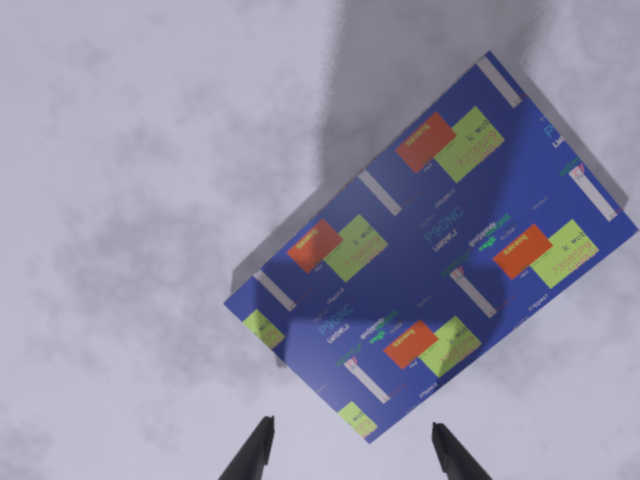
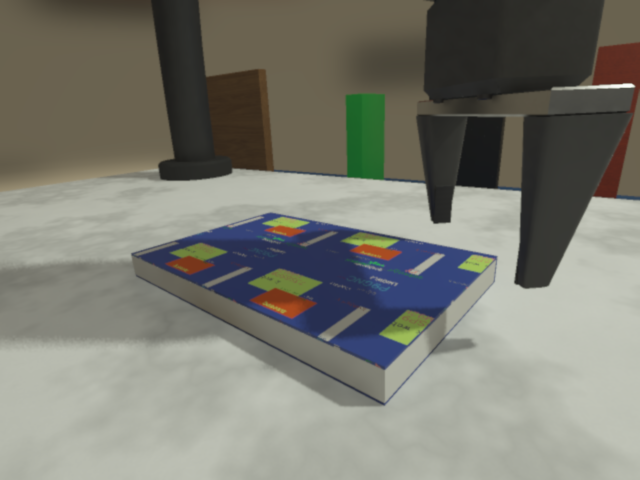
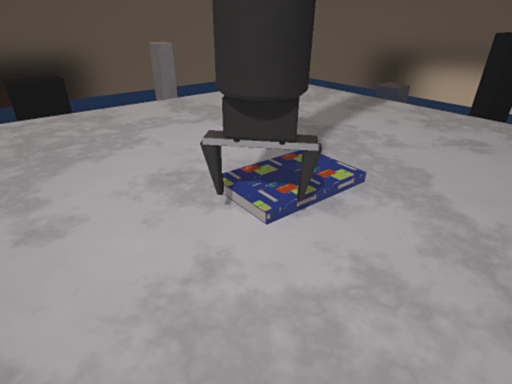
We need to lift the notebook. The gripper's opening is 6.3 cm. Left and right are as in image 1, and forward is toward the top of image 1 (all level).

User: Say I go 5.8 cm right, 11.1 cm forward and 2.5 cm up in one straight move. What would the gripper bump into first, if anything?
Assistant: Nothing
